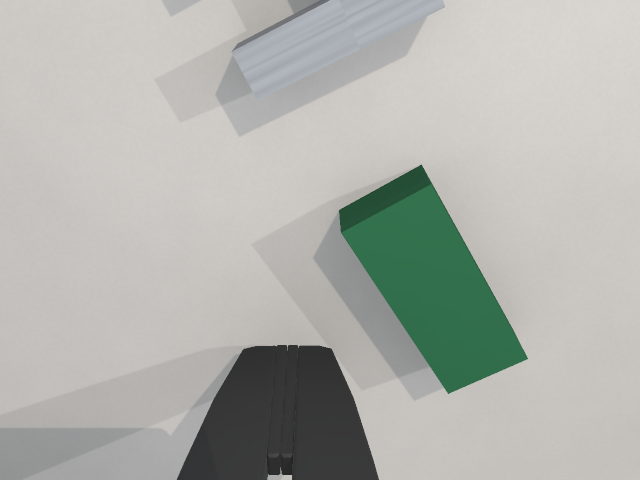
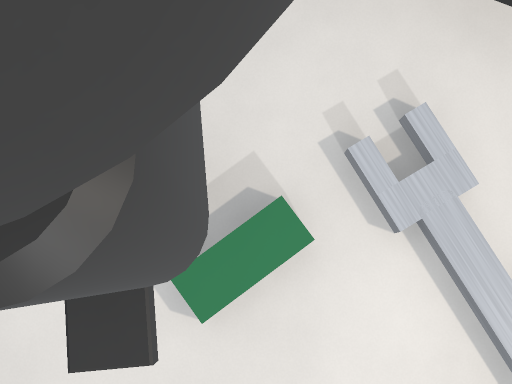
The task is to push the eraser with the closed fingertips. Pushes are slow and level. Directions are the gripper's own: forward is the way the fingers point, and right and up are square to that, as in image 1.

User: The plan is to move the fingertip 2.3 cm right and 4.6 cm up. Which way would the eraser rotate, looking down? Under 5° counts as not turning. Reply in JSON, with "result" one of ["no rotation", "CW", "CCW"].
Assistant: {"result": "CW"}

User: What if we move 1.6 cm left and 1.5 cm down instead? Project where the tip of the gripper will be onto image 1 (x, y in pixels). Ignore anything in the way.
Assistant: (228, 400)
